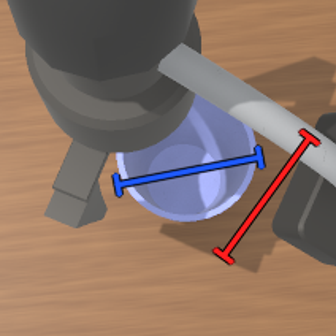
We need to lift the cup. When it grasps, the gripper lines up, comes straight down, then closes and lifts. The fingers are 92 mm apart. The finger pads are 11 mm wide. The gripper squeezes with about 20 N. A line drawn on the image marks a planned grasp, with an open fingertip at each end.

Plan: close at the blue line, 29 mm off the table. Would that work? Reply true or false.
true
